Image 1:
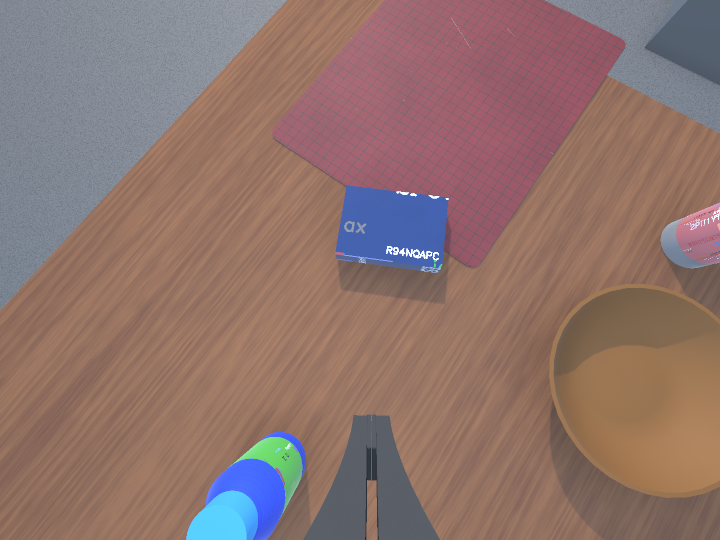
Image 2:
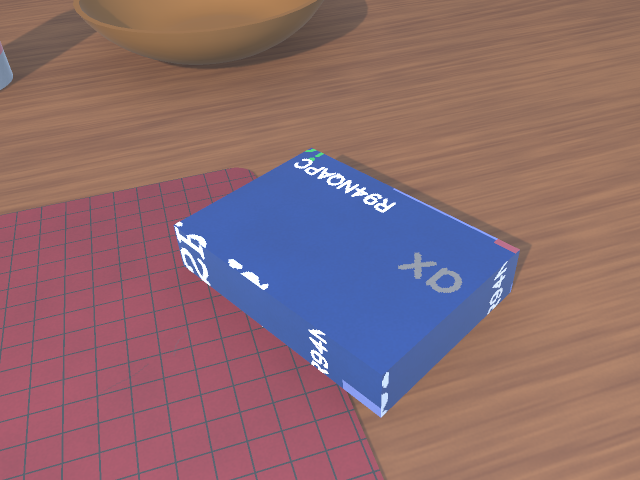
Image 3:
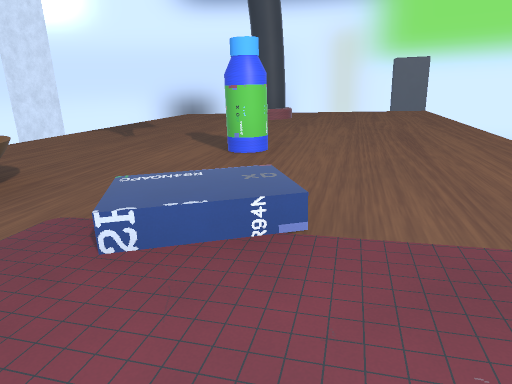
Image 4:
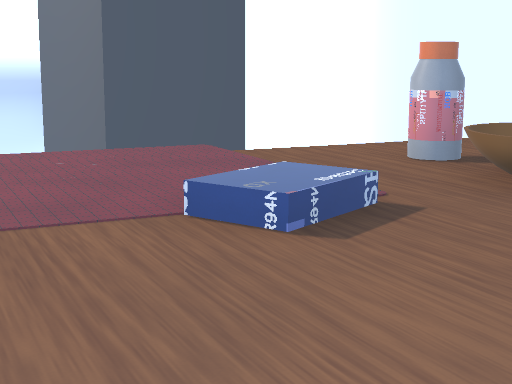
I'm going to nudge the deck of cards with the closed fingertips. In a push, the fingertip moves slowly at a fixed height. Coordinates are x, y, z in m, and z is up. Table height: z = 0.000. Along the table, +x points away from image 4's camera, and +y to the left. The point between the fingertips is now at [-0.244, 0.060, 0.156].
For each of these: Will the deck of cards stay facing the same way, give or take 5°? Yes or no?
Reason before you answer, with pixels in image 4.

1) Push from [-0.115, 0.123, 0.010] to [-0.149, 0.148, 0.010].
Center of mass: [285, 191]
Path: [348, 173] to [310, 183]
The line of the push goes through the center of mass.
That leaves almost no lever to turn it.
Answer: Yes
